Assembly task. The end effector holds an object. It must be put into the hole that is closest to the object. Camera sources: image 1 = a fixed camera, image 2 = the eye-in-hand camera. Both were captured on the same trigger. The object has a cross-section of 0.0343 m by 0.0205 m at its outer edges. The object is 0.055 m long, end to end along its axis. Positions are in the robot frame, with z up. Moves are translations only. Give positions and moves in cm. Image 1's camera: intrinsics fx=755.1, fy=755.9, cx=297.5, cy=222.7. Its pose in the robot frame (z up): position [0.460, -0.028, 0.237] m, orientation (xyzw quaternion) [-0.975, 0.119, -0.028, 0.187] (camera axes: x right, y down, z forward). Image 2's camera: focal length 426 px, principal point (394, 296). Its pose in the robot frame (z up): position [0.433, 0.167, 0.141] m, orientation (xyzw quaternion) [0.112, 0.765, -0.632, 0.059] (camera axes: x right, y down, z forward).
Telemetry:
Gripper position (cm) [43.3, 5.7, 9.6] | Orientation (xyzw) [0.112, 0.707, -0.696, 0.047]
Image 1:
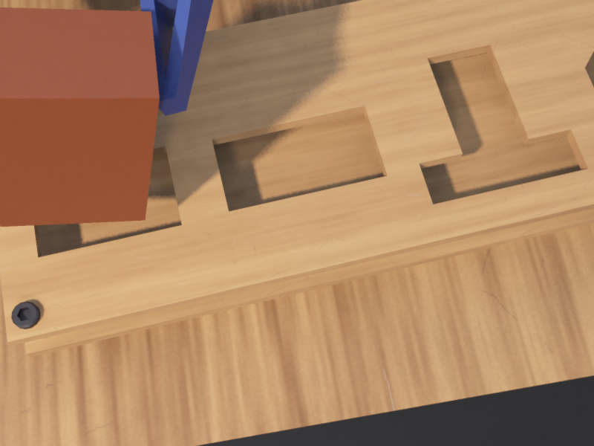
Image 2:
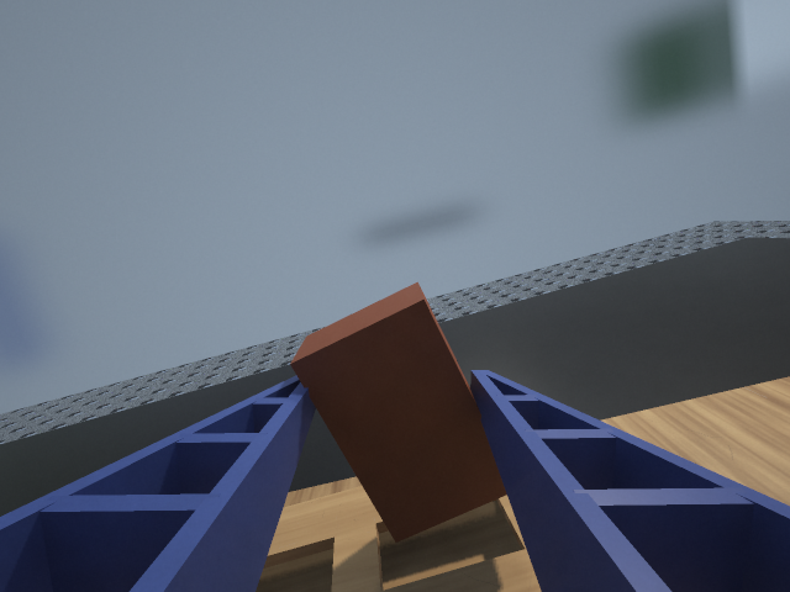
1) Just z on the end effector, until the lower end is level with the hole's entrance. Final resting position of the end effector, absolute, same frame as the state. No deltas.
[43.3, 5.7, 8.3]
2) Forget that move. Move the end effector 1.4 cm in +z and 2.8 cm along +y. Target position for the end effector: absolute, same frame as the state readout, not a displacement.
[43.3, 8.5, 11.0]
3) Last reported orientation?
[0.112, 0.707, -0.696, 0.047]
